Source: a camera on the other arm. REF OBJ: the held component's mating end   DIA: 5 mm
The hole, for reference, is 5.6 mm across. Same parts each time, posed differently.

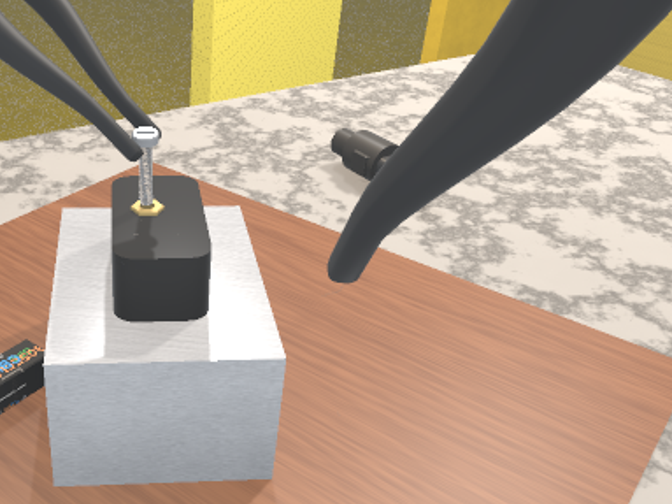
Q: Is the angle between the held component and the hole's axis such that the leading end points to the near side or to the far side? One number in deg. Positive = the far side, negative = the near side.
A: 7
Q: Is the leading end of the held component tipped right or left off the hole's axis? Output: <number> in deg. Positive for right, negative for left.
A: 1

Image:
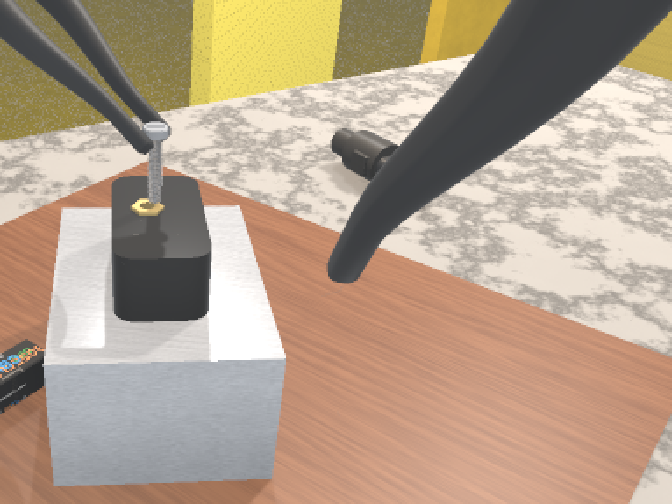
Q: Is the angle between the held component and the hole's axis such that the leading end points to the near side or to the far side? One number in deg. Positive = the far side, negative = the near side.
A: 0
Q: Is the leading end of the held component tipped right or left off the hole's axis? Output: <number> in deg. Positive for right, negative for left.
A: 0

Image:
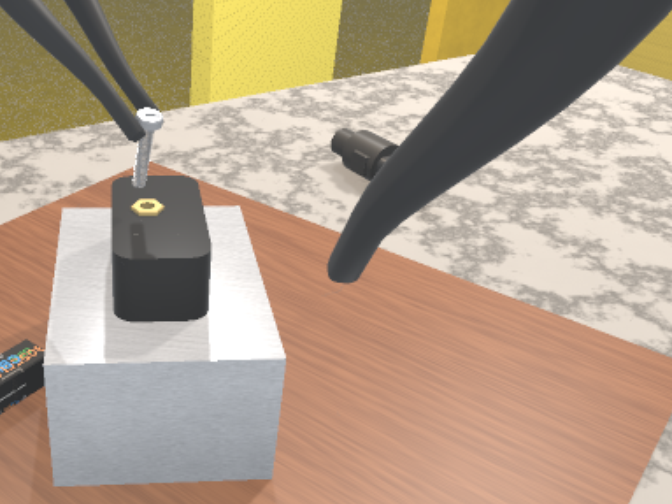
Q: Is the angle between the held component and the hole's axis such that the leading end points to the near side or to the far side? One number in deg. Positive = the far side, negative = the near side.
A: 11
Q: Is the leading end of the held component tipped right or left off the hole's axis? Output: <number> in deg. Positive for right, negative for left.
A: -8

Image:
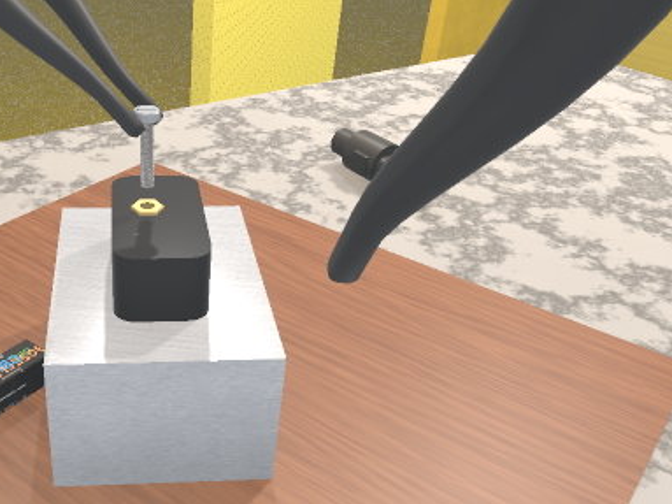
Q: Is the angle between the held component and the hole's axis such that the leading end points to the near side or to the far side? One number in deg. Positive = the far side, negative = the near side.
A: 0
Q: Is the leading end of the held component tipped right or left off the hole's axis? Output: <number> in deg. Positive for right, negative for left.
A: 1

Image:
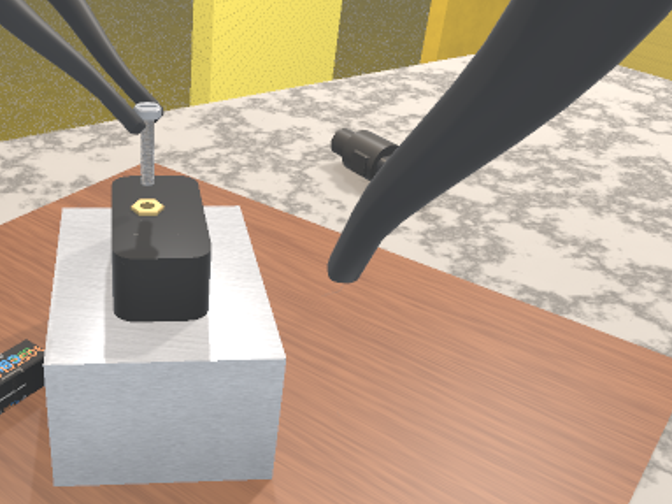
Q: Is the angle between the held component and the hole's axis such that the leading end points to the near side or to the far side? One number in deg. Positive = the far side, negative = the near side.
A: 0
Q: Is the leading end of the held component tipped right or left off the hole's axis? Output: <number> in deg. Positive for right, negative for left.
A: 0

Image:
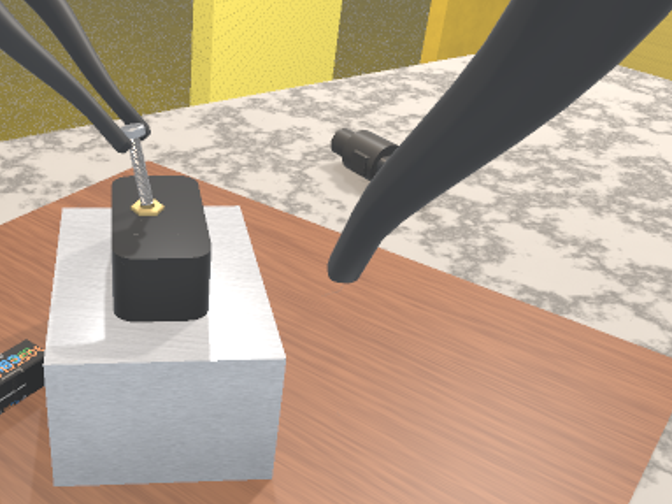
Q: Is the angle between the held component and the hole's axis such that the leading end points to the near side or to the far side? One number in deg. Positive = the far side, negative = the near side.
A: -8
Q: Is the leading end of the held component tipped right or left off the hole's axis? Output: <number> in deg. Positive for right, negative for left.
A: 12
